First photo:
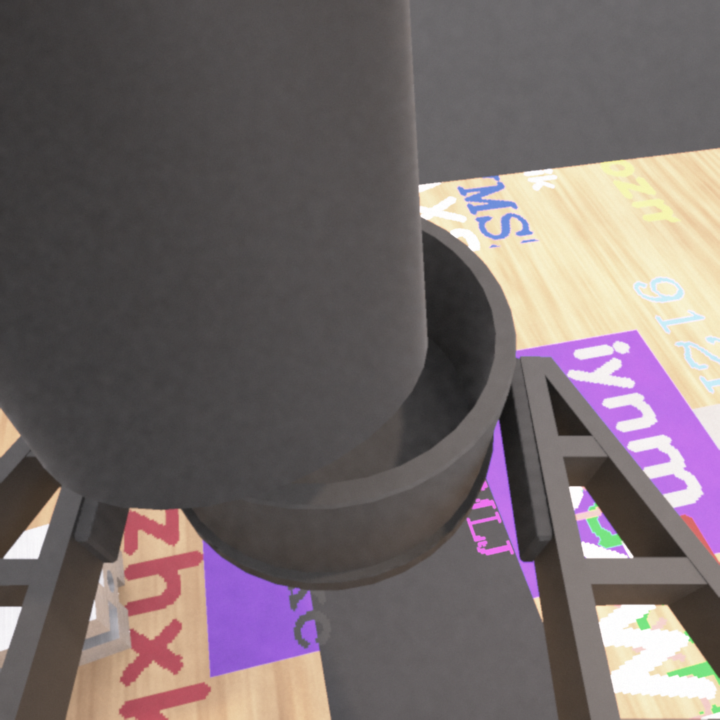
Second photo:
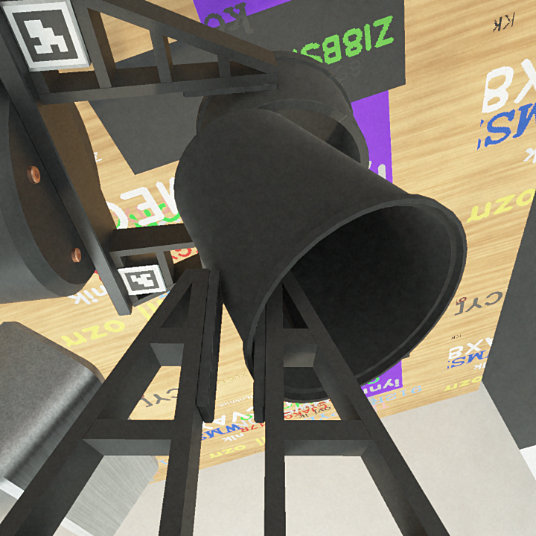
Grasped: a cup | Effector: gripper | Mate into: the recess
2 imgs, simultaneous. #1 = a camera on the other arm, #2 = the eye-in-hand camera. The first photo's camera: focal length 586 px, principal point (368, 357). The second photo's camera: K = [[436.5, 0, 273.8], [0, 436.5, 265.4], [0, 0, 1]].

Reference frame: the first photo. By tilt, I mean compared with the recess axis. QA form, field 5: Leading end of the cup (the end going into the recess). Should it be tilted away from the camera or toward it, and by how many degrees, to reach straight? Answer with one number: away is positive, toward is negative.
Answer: 19.5°
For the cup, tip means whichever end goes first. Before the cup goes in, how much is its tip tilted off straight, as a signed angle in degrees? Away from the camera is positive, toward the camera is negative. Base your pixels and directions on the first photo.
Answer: -19.5°
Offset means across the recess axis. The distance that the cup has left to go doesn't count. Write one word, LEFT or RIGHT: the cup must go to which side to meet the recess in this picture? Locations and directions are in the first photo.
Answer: RIGHT
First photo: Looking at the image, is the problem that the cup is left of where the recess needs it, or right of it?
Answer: It's left of it.
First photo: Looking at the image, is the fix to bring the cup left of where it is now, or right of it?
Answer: The fix is to bring it right.
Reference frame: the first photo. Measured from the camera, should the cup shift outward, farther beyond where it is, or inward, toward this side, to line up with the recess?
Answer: Outward
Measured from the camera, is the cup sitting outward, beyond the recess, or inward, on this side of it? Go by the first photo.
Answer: Inward
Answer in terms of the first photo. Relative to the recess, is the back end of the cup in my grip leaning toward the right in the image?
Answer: No
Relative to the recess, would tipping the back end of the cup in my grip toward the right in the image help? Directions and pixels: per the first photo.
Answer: Yes
